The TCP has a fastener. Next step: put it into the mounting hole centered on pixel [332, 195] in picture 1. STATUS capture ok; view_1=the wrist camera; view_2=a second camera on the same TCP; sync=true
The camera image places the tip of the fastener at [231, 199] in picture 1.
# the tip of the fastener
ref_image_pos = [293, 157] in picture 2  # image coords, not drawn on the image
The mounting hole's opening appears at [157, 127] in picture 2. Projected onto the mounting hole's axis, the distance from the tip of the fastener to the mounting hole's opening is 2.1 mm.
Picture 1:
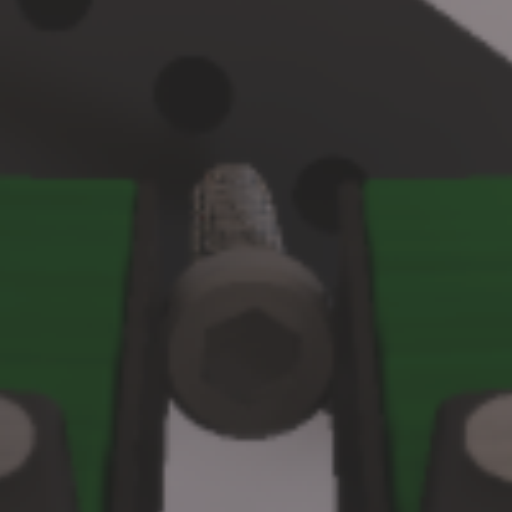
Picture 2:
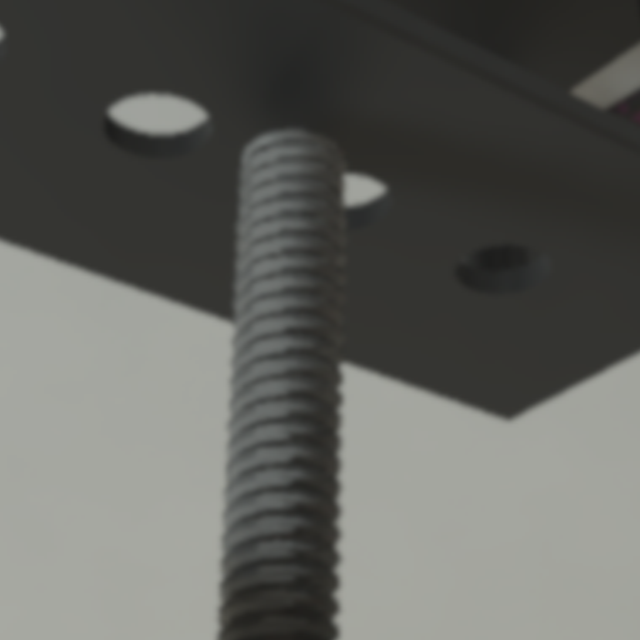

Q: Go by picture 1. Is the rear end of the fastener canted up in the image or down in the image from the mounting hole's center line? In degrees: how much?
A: Down, 1°

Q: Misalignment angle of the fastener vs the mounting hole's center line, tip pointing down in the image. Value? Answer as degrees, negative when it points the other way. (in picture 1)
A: -1

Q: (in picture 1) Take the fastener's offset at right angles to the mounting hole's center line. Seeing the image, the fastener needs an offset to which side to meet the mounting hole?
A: The right
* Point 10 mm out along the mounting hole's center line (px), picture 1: [340, 219]
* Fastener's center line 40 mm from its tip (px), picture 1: [250, 351]
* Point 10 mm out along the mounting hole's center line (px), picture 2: [150, 278]
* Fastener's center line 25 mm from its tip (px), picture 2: [280, 581]
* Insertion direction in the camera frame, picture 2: [0.00, -0.81, 0.58]
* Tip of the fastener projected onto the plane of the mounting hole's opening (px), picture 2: [293, 128]
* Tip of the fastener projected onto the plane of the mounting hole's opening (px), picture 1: [231, 195]
